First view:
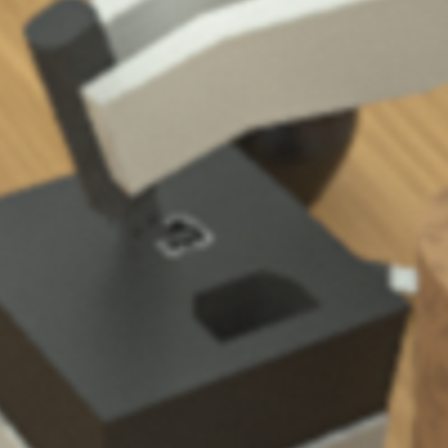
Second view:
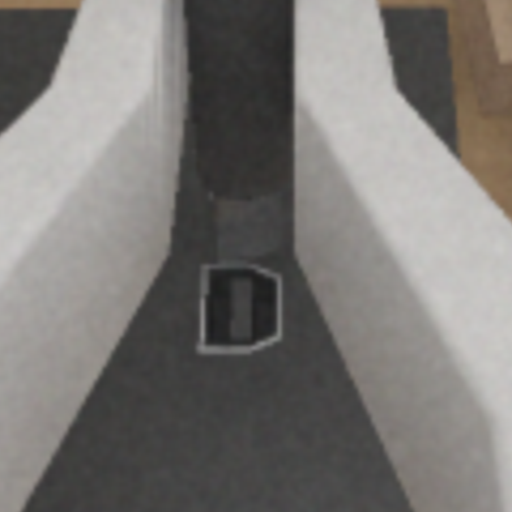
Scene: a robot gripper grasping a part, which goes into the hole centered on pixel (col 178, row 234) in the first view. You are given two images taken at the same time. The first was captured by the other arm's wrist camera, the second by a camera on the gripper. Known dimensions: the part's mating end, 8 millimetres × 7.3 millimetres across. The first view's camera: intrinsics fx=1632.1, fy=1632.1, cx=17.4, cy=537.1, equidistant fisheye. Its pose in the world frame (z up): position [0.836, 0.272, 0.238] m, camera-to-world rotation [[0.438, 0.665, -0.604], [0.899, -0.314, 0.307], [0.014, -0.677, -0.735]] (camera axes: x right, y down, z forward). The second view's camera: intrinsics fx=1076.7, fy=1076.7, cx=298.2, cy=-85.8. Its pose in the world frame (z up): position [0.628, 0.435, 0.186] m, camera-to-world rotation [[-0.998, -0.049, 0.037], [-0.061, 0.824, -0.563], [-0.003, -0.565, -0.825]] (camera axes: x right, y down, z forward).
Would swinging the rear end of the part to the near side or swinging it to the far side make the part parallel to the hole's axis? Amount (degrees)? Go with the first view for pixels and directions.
Far side, 12°
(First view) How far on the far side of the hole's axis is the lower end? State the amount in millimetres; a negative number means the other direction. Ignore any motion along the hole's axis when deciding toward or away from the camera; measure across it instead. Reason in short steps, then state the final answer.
The first view: lower end at (139, 238), hole at (178, 234)
The second view: lower end at (247, 229), hole at (241, 307)
Let g be the gap along the axis, d the offset away from the first view's camera, and s the offset to the right in the first view
s ≈ -6.9 mm
In the first view it looks -1.5 mm out along the axis: 0.81 g + 0.59 d + 0.01 s = -1.5
In the second view it looks 8.0 mm out along the axis: 0.25 g - 0.72 d - 0.64 s = 8.0
Solving: g = 1.5 mm, d = -4.5 mm
Answer: -4.5
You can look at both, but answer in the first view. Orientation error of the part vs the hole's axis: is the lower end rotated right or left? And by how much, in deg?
Right, 16°
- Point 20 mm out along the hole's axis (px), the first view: (187, 141)
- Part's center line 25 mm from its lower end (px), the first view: (103, 140)
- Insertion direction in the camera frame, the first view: [-0.01, 0.68, 0.74]
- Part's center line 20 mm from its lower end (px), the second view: (242, 104)
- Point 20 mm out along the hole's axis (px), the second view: (231, 251)
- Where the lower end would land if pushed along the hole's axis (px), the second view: (248, 233)
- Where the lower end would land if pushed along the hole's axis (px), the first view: (138, 244)
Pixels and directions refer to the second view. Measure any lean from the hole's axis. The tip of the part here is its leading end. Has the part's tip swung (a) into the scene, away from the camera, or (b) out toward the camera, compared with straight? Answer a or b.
b
